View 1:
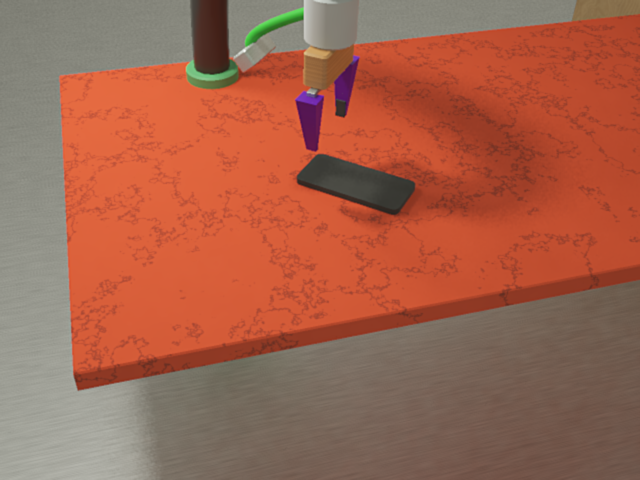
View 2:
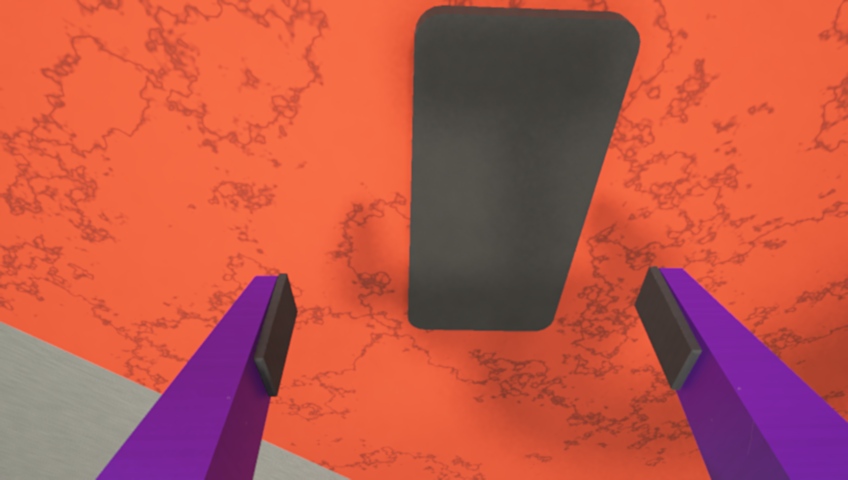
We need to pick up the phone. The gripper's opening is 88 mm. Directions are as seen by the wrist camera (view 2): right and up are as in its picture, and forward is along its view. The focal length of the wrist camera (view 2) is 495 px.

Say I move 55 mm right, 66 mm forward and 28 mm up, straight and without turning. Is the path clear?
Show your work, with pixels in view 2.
Path of the gripper's tip: (466, 288) to (593, 199)
Height above the table: 90 mm to 23 mm
Nothing is in the way.
Answer: Yes.

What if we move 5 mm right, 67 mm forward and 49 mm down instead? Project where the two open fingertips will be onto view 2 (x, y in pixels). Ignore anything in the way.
(350, 399) and (576, 395)

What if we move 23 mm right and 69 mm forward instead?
(398, 273) and (622, 269)

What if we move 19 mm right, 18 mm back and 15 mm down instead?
(360, 368) and (764, 361)

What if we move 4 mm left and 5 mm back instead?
(270, 294) and (630, 287)
